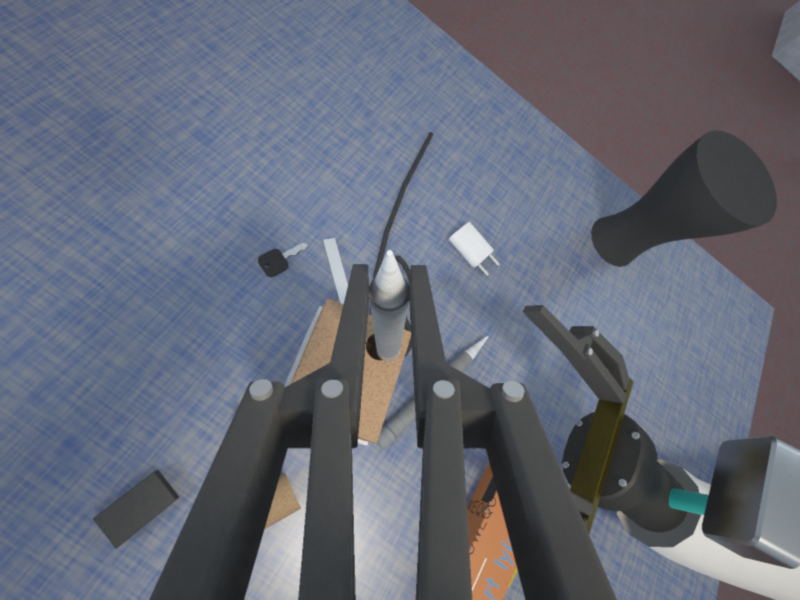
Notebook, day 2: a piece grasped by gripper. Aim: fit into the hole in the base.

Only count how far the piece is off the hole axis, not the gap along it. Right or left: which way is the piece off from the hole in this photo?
It's off to the right.
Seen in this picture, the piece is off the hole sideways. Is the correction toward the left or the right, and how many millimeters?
Toward the left, 5 mm
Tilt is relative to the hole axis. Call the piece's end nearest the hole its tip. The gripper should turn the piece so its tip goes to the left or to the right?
So the tip goes to the left.
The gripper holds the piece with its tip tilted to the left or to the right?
The tip is tilted to the right.
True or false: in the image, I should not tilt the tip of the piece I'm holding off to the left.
False
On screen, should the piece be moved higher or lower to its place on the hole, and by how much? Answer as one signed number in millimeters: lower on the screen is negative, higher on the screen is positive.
+3 mm
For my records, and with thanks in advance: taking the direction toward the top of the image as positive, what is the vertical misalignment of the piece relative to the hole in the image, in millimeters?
-3 mm
